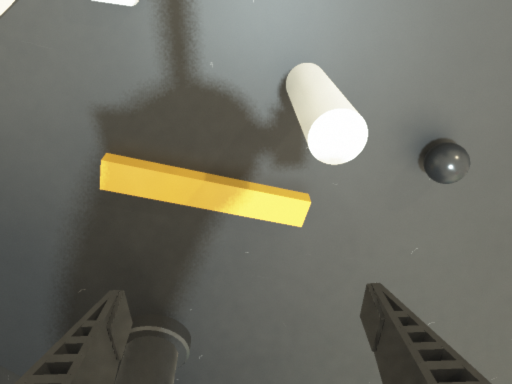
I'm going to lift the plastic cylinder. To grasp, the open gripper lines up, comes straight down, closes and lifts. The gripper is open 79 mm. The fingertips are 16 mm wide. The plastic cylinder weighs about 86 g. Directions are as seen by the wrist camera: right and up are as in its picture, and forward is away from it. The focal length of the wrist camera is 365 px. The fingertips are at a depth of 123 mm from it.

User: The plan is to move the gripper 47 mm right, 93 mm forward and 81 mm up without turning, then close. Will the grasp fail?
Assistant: No.
